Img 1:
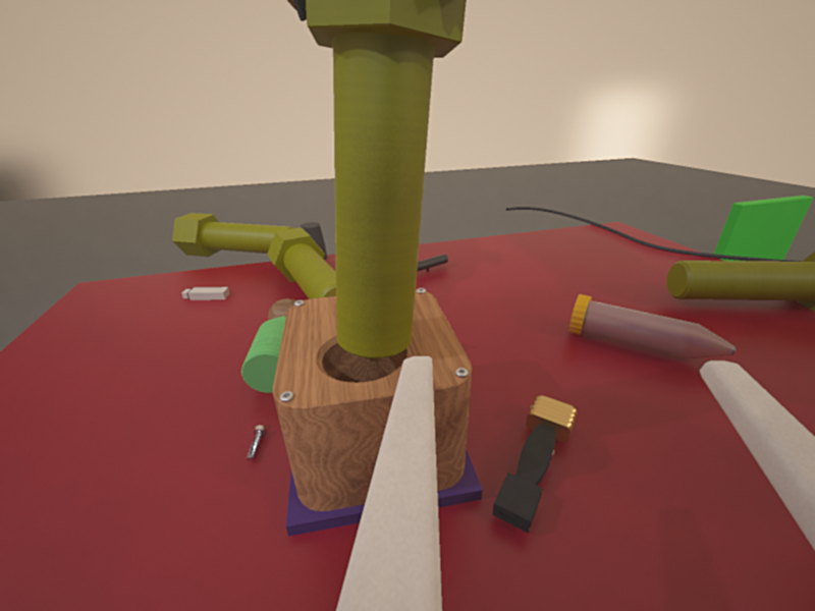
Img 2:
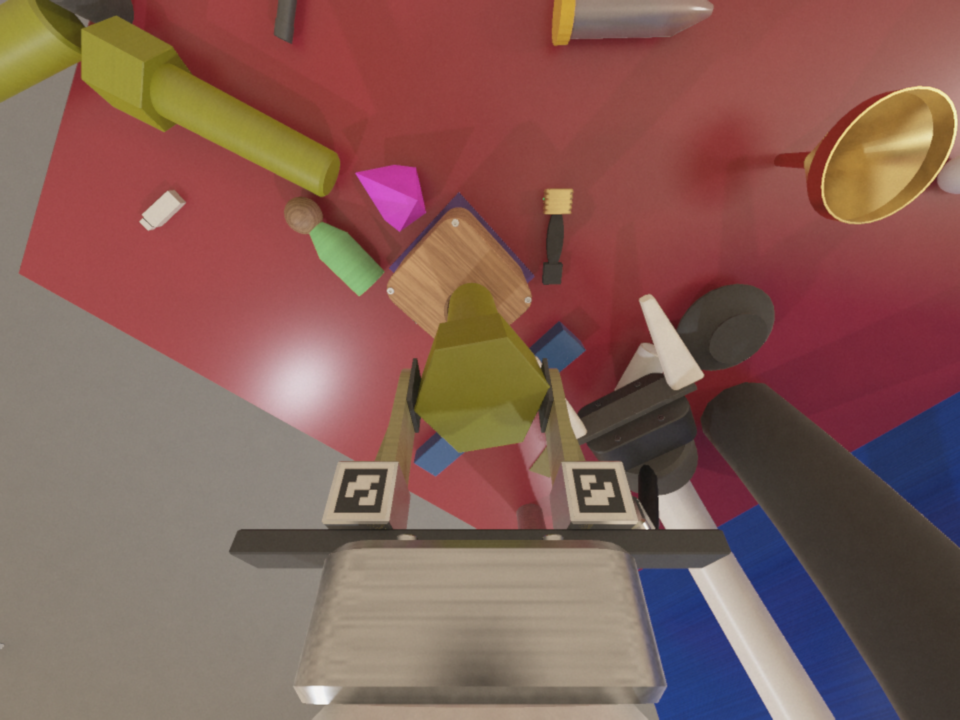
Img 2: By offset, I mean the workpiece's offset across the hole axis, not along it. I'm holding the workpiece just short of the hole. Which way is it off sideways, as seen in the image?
Right.
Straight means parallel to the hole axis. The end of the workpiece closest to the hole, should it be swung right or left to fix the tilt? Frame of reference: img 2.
It should be swung right.
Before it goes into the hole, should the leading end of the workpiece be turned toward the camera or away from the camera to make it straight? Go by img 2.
toward
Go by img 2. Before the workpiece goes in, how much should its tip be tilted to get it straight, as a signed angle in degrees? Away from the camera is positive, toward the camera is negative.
-6°
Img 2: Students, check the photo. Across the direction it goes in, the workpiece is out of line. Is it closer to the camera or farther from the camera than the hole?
Closer
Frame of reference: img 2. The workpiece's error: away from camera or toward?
Toward the camera.
